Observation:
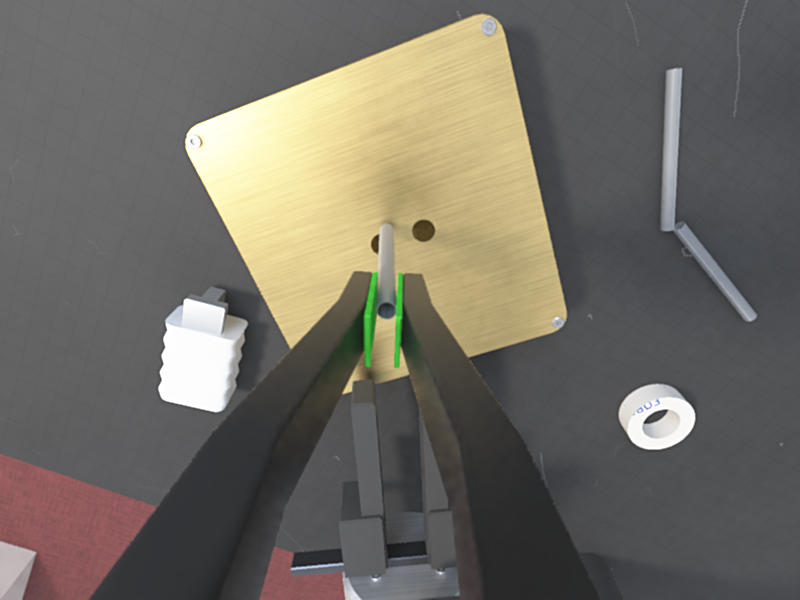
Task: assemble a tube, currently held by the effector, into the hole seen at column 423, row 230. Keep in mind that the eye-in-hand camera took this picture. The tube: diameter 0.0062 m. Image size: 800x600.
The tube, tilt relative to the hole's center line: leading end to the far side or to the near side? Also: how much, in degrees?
2° to the near side
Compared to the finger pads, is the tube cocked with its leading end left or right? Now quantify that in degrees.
2° left
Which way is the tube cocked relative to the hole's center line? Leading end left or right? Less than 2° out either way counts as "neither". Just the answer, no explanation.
neither
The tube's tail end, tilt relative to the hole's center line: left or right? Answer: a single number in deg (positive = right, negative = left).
+1
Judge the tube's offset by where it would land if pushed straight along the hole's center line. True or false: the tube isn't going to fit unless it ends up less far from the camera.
False
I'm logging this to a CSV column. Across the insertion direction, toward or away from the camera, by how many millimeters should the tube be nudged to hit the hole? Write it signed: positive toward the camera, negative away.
-1.3
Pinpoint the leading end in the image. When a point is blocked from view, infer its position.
[386, 230]
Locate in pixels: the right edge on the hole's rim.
[435, 230]
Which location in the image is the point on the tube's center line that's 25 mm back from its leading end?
[386, 251]
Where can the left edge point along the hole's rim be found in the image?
[411, 231]
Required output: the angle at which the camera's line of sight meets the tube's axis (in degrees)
19
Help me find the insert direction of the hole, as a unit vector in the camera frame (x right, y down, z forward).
[-0.01, -0.43, 0.90]
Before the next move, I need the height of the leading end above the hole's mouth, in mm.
2.1
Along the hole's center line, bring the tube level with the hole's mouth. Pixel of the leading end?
[386, 229]
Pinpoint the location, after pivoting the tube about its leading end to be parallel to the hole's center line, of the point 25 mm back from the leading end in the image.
[385, 249]
